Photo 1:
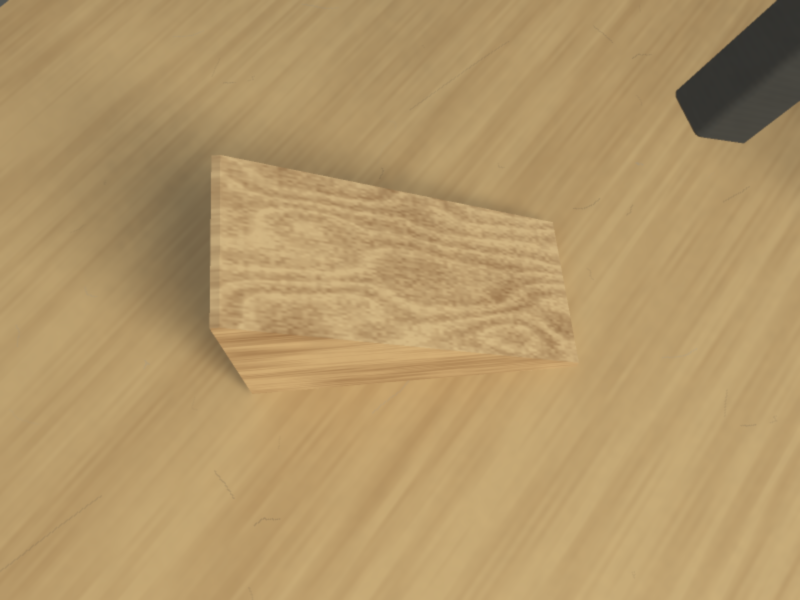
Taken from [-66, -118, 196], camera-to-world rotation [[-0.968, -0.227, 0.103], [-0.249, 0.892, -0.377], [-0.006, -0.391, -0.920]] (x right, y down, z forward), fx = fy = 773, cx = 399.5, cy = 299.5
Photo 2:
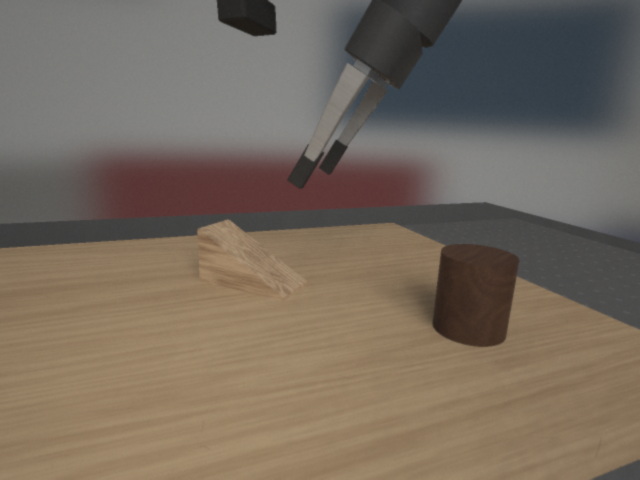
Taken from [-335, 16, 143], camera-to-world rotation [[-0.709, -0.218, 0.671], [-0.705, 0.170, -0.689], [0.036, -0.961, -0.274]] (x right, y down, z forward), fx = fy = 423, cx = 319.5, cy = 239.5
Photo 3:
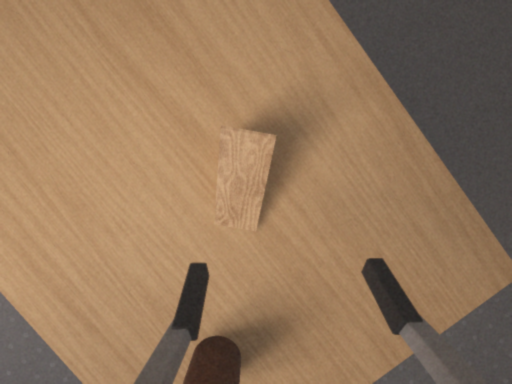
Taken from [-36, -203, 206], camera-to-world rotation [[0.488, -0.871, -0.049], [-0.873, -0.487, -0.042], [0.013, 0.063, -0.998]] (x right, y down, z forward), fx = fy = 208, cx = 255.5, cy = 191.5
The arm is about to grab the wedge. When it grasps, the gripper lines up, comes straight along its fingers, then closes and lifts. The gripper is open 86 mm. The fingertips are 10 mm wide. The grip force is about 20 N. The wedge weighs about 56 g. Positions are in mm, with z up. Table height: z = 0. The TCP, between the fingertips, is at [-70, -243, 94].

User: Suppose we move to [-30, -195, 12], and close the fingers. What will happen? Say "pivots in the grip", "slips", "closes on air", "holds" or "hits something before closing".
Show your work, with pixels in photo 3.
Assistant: Open fingertips: [202, 169] and [295, 167]
Their height above the table: 12 mm
Way in: clear.
The fingers overlap it by 22 mm from their tips.
Width at the pads: 44 mm
Once gripped, the pads press on it about 10° from head-on.
Weight: about 56 g
Center of mass: [243, 171]
The pads can hold that.
Answer: holds
